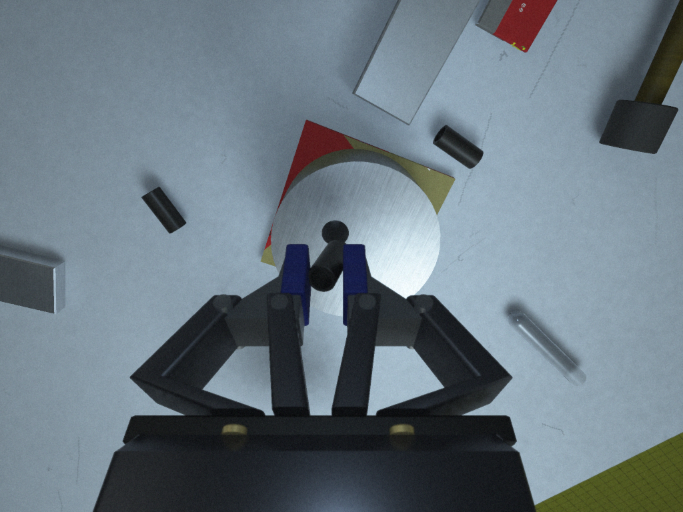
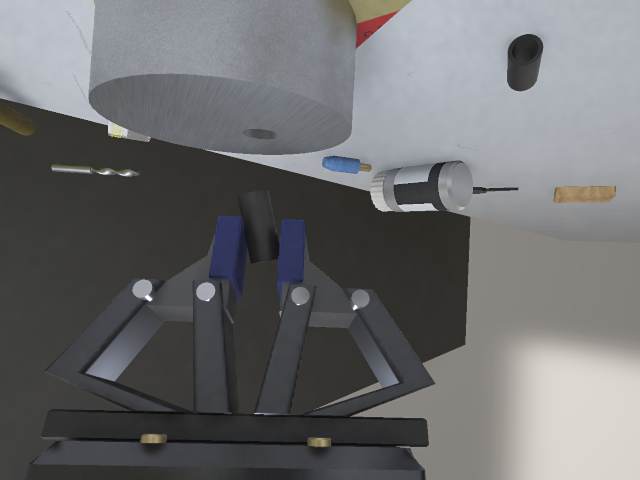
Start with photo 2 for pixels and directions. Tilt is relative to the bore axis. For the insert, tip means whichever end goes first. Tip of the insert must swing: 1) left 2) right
2
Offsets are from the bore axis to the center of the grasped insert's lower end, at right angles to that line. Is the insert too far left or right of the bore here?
left
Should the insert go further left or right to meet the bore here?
right
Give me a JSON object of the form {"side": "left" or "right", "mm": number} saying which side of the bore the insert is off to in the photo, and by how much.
{"side": "left", "mm": 1}
